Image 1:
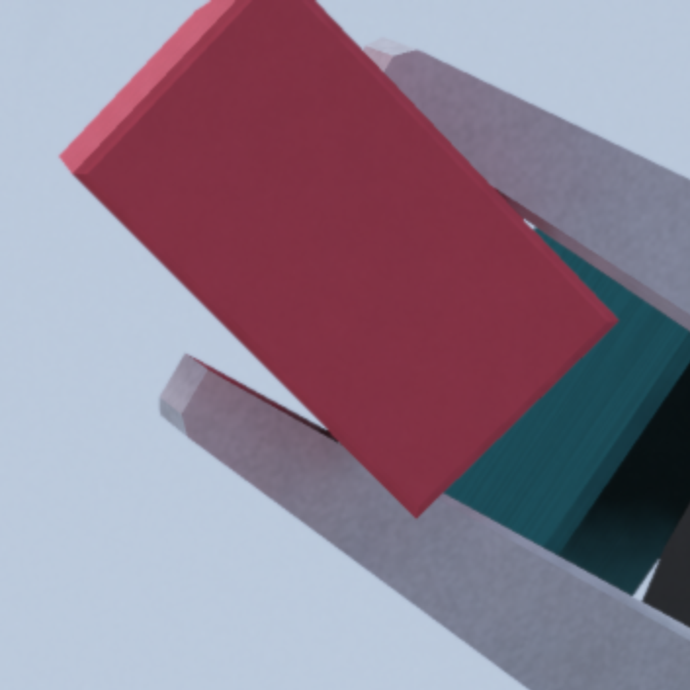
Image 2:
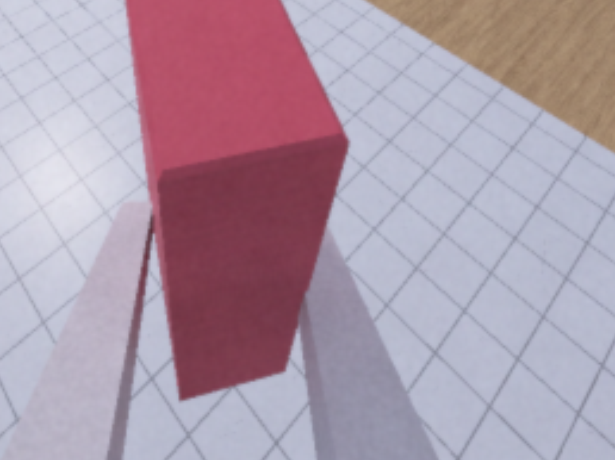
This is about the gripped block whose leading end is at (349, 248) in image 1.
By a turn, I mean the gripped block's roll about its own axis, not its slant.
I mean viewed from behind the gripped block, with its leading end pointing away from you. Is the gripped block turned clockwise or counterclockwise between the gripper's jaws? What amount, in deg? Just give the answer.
counterclockwise, 14 deg
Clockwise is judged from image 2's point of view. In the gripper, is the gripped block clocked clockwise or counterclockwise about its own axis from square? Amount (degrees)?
counterclockwise, 14 deg
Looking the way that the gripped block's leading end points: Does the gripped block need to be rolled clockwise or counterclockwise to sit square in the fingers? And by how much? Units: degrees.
clockwise, 14 deg
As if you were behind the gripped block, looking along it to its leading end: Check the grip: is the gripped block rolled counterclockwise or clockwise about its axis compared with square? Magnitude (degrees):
counterclockwise, 14 deg
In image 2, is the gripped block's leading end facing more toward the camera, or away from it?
away
